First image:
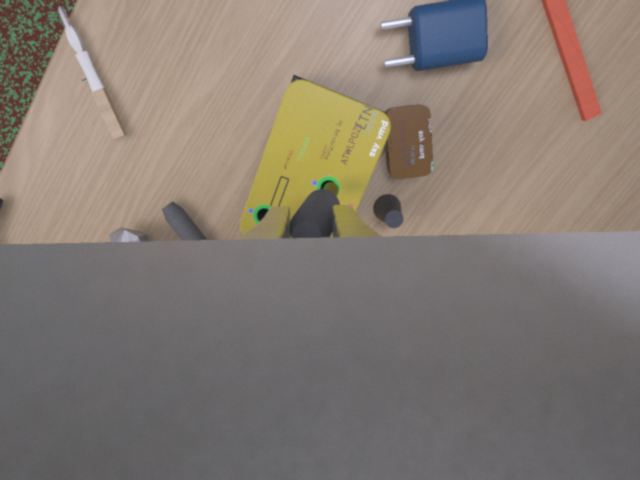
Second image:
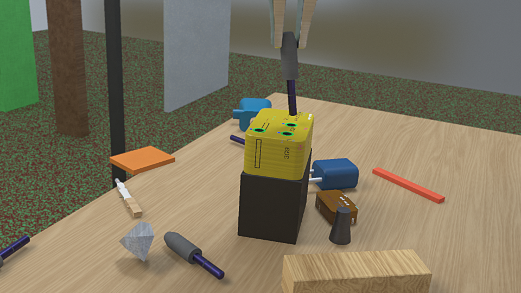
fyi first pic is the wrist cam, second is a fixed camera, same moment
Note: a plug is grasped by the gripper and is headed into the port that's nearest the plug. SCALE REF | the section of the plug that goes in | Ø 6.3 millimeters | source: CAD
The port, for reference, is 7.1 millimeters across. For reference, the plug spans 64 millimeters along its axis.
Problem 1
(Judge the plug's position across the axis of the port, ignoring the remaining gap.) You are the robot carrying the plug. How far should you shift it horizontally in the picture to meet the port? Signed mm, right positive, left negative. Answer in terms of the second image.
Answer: -0.8 mm
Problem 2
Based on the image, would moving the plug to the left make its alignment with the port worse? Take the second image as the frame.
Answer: No
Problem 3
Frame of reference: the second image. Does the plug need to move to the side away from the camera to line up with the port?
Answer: No
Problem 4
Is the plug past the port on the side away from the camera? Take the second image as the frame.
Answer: Yes
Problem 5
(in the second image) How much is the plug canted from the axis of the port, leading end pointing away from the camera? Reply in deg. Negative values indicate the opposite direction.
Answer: 1
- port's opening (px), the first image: (328, 188)
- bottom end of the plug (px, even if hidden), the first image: (331, 189)
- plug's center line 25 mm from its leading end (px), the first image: (324, 203)
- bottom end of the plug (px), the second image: (293, 115)
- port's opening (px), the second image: (291, 124)
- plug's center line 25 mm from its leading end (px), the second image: (291, 84)
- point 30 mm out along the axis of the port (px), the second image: (294, 87)
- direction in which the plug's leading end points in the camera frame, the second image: [0.09, 0.92, 0.38]
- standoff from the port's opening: 7.6 mm
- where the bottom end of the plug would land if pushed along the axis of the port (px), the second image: (292, 124)
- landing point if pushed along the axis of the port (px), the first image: (330, 185)
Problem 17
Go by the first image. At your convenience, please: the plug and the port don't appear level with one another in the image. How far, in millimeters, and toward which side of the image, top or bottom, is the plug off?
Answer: Toward the top, 1.0 mm
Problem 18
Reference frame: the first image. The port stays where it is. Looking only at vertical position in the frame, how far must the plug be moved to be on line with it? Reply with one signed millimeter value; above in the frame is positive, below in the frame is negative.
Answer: -1.0 mm
